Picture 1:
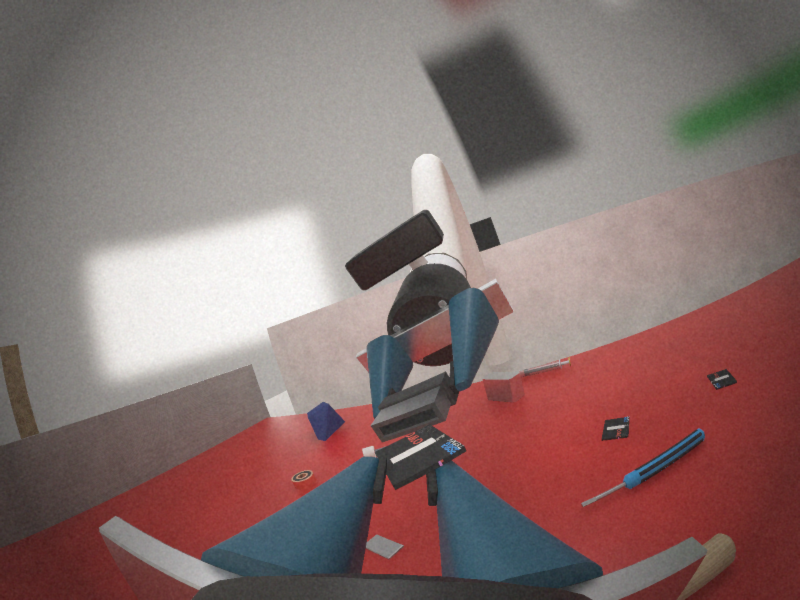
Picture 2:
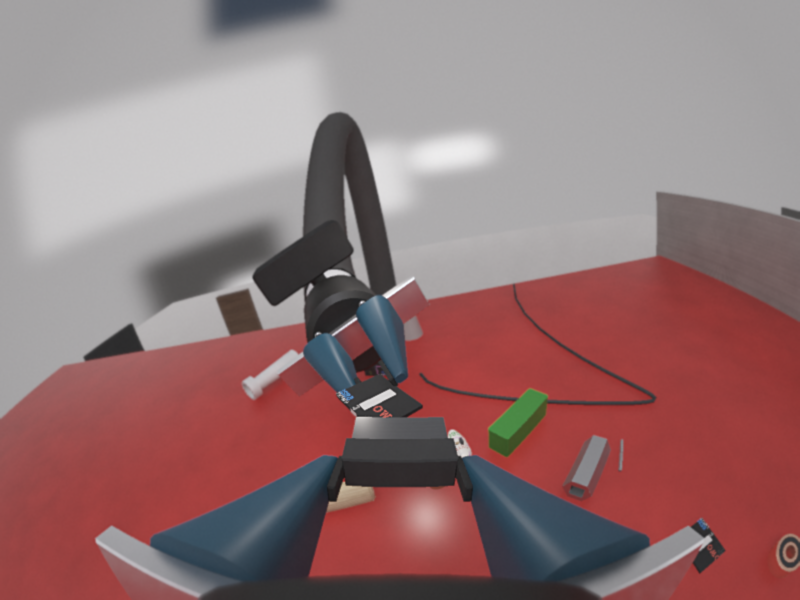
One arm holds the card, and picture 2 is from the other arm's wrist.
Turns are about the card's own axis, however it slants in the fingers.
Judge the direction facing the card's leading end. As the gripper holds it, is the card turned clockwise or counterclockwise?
clockwise
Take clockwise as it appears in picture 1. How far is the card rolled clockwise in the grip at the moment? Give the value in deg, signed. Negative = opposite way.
-26
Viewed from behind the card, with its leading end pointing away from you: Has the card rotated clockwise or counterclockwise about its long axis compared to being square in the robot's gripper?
counterclockwise
